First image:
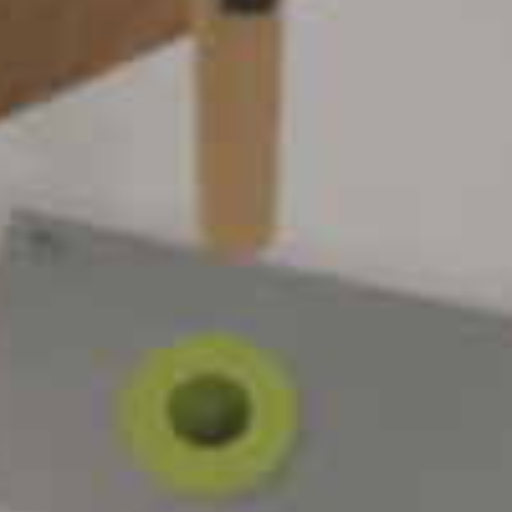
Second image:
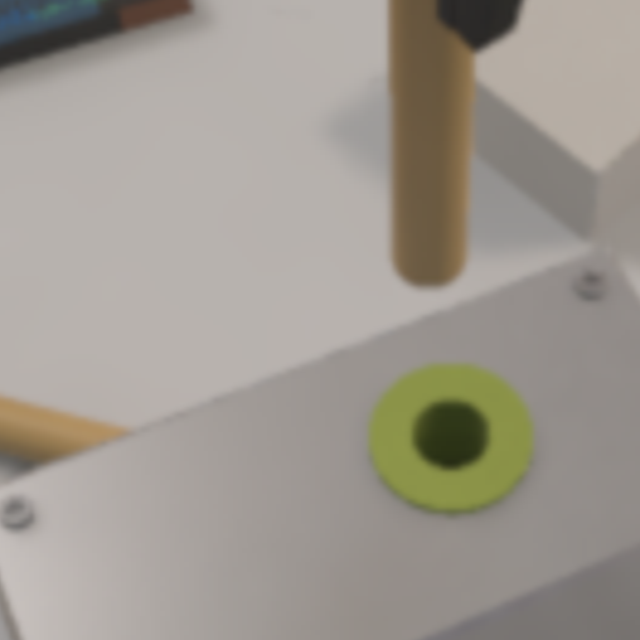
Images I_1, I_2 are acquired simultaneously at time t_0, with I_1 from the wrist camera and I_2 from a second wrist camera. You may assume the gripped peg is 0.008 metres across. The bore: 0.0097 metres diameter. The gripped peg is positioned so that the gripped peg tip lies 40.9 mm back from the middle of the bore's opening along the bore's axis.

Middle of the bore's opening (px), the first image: (209,410)
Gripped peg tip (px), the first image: (236,225)
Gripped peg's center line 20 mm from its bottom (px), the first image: (237,106)
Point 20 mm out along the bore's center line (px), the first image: (207,322)
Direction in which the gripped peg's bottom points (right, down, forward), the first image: [-0.01, 0.59, 0.80]
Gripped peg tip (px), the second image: (428,257)
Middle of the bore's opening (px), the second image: (451,434)
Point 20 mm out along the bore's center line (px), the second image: (454,350)
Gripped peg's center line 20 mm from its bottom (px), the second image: (430,144)
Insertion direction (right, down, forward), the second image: [-0.01, 0.59, 0.80]
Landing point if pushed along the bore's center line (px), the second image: (425,441)
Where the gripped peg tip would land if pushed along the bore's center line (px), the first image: (235,419)
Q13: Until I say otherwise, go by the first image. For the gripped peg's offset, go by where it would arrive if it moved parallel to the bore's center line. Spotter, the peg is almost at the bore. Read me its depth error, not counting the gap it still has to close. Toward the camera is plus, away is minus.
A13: +1.2 mm
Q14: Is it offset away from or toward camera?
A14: Toward
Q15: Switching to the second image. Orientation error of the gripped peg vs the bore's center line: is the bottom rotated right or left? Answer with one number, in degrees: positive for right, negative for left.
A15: 0
